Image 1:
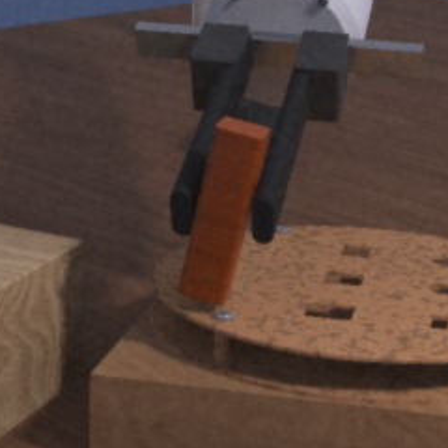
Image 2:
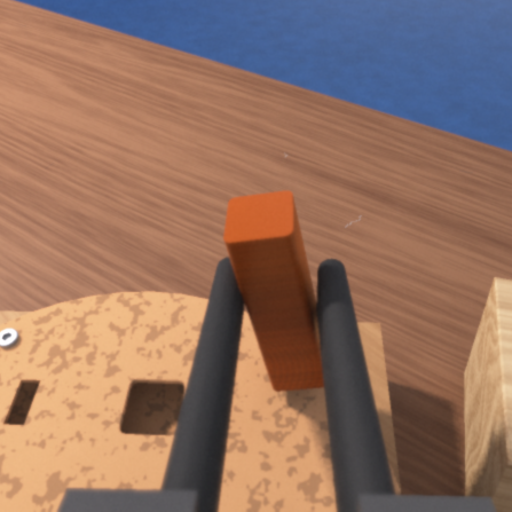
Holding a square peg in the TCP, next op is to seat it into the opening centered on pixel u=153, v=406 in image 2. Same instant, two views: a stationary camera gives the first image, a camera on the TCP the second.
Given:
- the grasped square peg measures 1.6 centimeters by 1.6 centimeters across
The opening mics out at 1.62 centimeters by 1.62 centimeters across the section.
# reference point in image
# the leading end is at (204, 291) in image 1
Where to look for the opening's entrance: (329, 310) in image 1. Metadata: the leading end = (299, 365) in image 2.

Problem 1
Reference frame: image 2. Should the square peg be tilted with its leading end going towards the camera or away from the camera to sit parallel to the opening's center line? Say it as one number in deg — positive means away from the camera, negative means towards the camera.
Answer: 4

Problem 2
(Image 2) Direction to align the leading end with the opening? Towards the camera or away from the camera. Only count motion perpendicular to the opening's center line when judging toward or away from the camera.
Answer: Towards

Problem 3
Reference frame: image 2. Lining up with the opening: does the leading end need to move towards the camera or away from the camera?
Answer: Towards

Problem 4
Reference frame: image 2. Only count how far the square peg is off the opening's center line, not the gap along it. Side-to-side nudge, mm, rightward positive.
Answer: -42.7 mm

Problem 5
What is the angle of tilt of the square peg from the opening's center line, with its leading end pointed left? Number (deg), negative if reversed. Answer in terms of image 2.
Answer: -10
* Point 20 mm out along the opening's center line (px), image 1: (333, 254)
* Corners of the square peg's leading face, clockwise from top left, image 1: (187, 277), (231, 290), (221, 306), (175, 293)
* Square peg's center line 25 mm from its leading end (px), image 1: (220, 223)
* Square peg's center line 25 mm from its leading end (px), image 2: (284, 309)
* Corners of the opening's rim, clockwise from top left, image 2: (131, 379), (186, 381), (177, 435), (118, 433)
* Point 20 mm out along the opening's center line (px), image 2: (143, 367)
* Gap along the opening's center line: 5.6 mm
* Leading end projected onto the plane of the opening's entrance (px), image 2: (298, 375)
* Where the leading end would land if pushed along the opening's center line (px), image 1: (203, 307)
